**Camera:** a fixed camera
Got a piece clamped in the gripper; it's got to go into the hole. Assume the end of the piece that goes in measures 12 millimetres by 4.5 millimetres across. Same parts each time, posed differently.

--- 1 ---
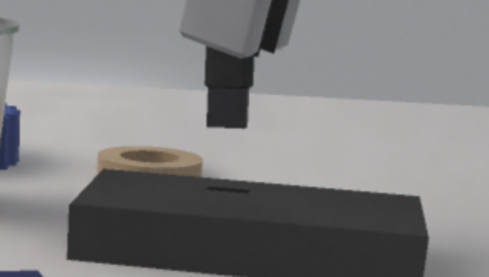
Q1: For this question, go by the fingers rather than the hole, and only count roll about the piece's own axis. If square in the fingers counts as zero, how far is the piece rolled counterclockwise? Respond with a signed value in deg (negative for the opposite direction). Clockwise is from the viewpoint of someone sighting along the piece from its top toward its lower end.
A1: +15.3

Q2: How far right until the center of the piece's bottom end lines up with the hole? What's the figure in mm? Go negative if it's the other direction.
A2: +2.0

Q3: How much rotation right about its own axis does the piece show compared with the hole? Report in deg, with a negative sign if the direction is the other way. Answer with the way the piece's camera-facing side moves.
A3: -8.3

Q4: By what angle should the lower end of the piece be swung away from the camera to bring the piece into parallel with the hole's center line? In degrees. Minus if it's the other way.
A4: +5.2

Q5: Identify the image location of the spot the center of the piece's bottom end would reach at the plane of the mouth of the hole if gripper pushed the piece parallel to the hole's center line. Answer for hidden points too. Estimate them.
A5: [222, 183]

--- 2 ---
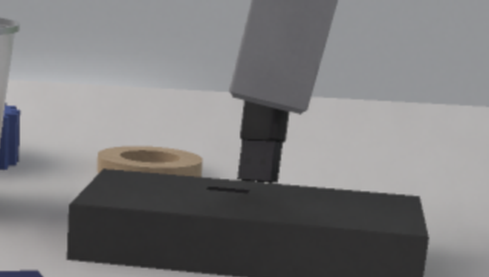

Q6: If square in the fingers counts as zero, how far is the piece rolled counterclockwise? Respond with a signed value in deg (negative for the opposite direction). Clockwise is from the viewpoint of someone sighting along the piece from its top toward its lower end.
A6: -30.1

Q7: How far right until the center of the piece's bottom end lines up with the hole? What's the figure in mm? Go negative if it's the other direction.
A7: -8.5

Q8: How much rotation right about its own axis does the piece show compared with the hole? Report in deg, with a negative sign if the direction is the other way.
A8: -29.9

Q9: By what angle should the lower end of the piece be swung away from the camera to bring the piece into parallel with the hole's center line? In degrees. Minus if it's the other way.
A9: +15.4

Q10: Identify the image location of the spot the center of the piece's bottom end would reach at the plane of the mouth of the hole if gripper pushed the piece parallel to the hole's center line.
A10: [256, 192]

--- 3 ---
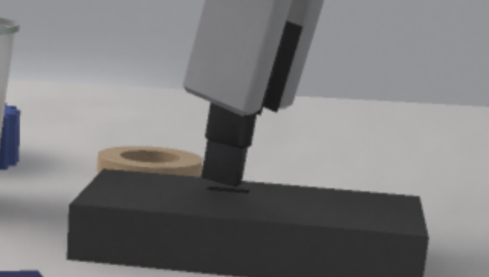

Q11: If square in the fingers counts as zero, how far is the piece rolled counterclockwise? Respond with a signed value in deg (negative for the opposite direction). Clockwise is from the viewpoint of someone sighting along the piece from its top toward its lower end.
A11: +7.7

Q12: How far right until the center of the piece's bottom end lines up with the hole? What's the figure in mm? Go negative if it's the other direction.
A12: +2.3

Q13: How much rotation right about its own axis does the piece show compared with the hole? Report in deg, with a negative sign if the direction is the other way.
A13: -19.3

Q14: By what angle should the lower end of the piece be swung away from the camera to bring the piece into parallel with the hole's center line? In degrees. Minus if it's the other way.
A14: -0.5

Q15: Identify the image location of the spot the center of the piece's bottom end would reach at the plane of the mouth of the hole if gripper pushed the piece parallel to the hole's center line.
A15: [220, 186]

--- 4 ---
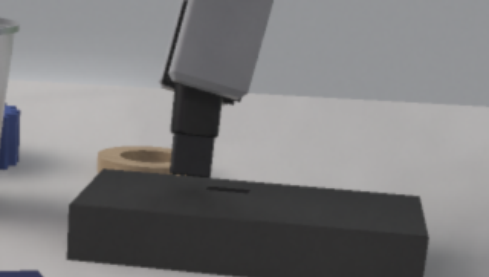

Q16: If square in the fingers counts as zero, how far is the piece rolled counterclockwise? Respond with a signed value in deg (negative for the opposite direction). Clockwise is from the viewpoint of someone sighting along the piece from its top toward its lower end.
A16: +5.1

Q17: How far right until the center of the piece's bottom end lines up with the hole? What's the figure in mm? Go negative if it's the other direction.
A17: +11.8

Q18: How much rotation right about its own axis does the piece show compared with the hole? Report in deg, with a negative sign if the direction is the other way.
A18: +21.4

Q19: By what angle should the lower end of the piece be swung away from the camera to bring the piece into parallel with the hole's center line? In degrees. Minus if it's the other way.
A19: +15.5

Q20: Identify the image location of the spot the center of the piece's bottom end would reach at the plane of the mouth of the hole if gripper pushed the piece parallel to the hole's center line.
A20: [189, 186]

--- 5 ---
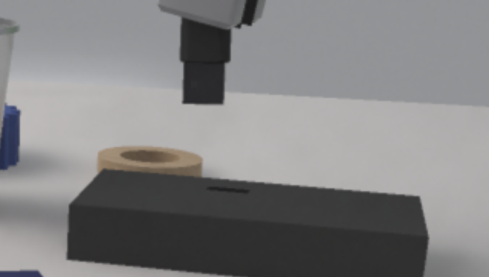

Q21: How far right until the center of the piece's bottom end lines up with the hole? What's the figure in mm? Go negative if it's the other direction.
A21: +9.5

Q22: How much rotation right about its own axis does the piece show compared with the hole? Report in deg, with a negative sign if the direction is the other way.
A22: +0.3

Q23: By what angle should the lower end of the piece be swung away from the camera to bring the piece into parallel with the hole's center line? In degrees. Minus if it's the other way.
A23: +9.5

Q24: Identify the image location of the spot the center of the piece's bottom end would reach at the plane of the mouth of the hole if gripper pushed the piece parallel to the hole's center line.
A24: [196, 188]

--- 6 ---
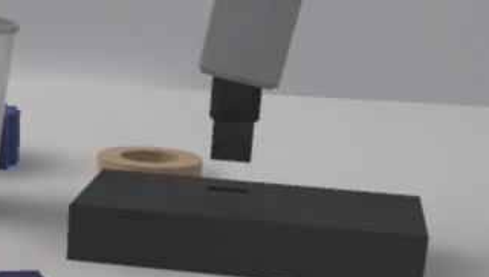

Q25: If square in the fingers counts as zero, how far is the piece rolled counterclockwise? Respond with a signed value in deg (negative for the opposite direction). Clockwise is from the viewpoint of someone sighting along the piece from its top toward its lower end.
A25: 0.0

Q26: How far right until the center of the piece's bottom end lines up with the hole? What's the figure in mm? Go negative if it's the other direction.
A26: 0.0

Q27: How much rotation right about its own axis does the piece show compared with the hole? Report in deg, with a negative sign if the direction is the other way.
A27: 0.0

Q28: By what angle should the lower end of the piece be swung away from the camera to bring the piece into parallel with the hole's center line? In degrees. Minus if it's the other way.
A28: 0.0

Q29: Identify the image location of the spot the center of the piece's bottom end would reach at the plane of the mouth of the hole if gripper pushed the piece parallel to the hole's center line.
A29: [228, 189]

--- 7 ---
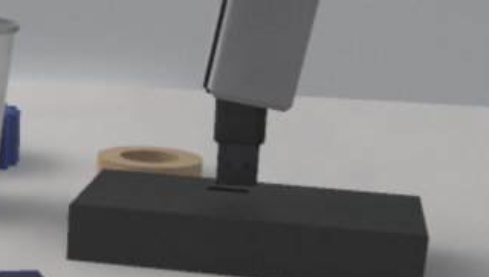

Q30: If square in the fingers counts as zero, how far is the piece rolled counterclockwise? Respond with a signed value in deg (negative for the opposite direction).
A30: -8.0

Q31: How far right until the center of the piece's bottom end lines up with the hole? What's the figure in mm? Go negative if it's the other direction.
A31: -2.3

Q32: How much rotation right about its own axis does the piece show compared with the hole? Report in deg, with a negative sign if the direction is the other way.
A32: +3.8

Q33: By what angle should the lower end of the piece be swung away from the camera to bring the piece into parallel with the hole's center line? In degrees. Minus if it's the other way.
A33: +1.4

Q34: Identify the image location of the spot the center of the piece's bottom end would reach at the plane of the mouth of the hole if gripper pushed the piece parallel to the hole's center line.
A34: [235, 199]

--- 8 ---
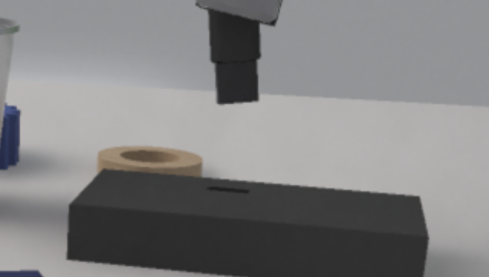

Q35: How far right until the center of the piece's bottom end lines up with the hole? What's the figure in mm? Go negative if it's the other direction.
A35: -0.6

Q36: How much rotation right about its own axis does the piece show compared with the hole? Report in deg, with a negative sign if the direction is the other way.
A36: +14.6

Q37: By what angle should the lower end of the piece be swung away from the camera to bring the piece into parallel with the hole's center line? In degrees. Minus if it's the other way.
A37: +4.0

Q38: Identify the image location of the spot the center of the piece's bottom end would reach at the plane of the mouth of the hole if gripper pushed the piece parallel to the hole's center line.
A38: [230, 188]
